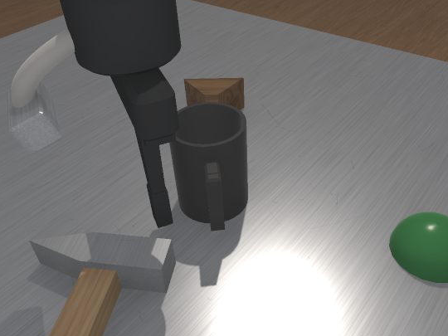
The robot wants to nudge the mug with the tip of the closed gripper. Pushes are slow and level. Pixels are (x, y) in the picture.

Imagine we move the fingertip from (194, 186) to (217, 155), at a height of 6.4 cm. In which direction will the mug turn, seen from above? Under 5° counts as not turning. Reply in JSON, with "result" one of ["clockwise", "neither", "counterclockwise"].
{"result": "counterclockwise"}
